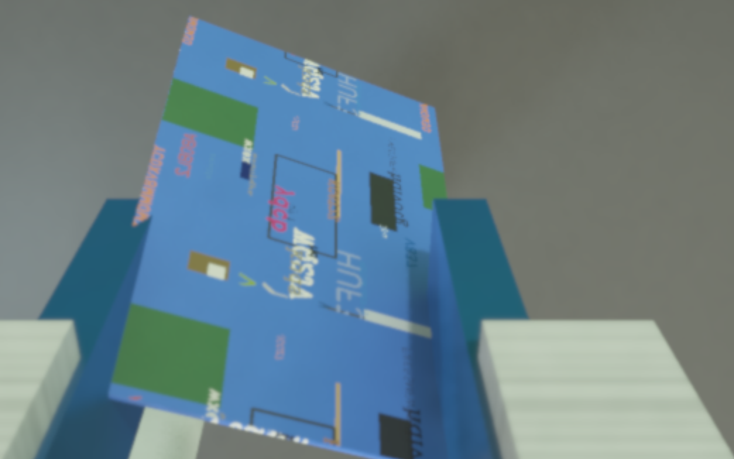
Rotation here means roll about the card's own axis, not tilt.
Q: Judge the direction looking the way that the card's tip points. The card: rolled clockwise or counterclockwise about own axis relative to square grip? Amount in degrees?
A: clockwise, 24°

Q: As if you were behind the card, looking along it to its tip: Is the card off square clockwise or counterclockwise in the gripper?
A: clockwise

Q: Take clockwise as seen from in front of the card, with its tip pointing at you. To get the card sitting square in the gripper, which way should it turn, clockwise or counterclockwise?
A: clockwise
